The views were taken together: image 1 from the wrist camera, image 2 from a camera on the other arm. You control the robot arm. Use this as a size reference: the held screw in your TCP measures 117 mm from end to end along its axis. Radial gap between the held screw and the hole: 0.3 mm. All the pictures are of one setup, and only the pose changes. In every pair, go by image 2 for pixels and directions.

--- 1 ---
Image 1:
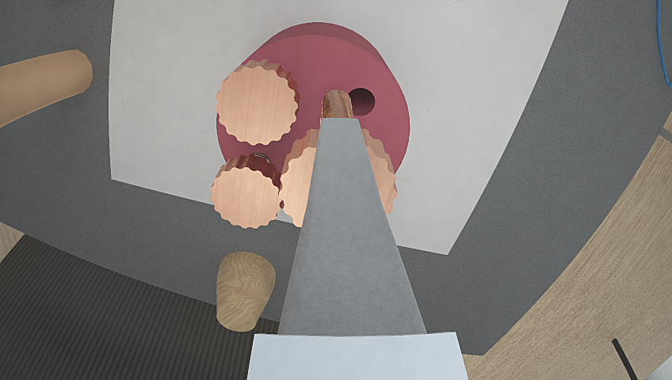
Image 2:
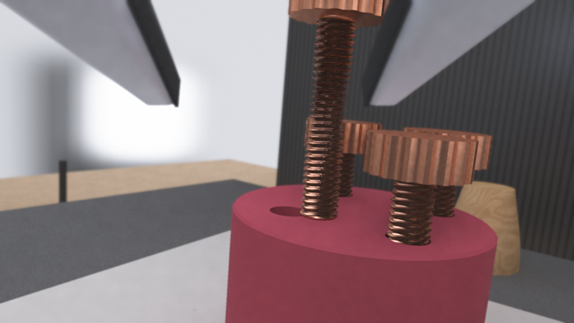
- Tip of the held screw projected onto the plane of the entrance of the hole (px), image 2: (318, 215)

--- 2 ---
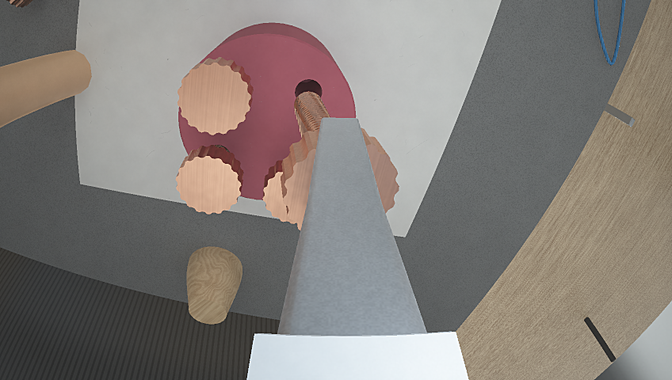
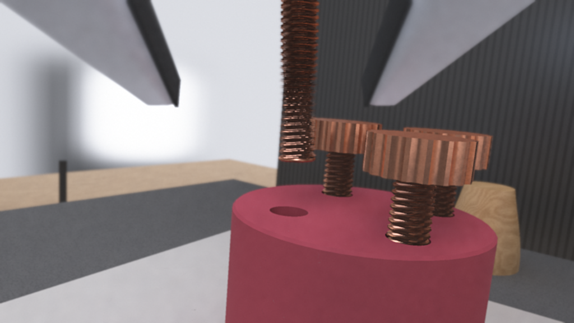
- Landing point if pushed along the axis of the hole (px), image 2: (292, 211)

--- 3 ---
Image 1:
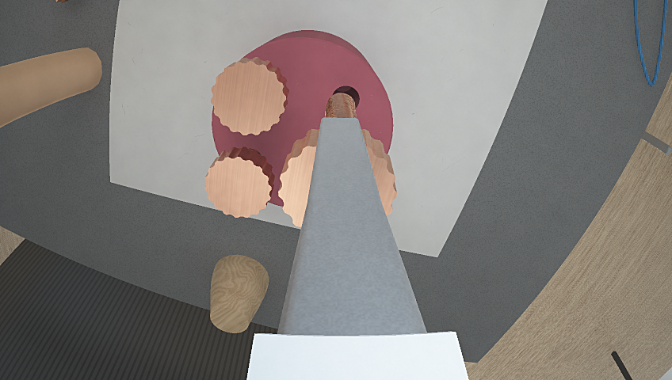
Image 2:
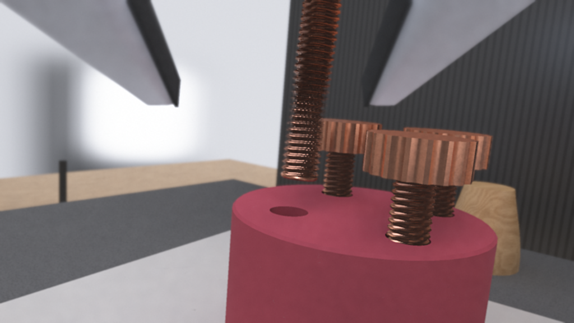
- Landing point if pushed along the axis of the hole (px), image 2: (296, 212)

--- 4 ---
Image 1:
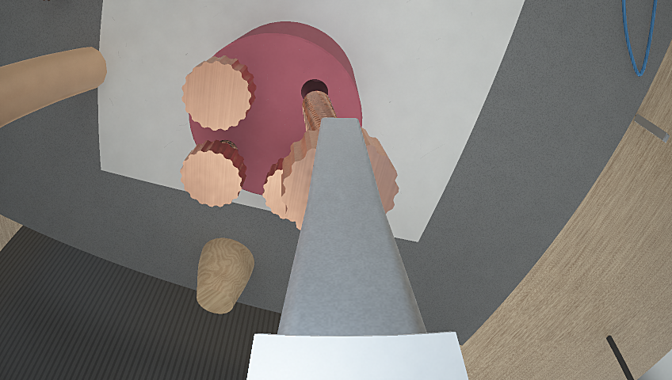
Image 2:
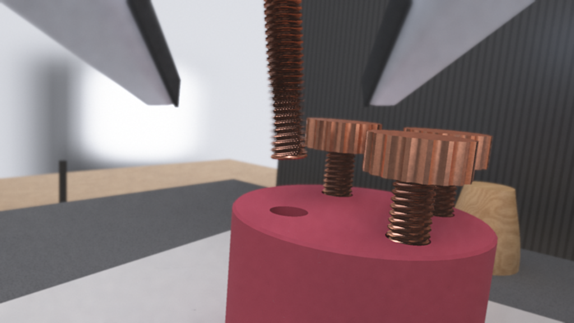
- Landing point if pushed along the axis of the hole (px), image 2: (284, 210)

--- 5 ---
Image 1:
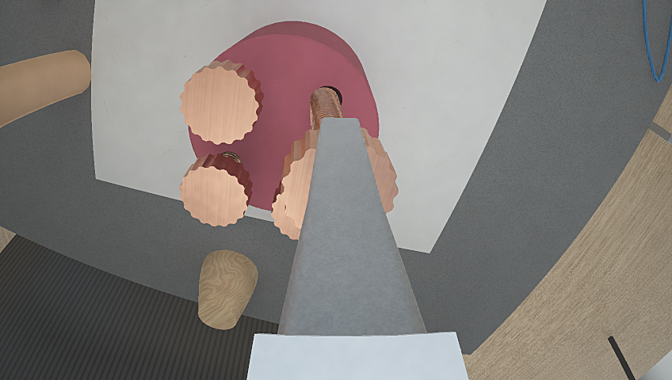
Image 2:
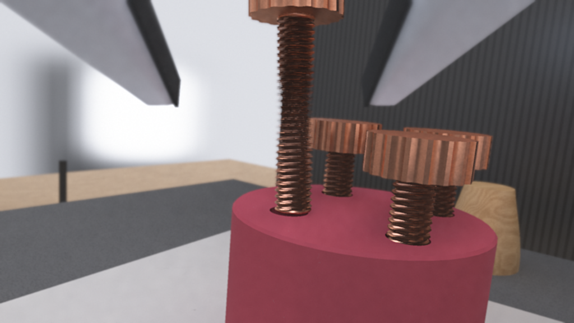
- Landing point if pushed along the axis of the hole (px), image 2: (293, 211)
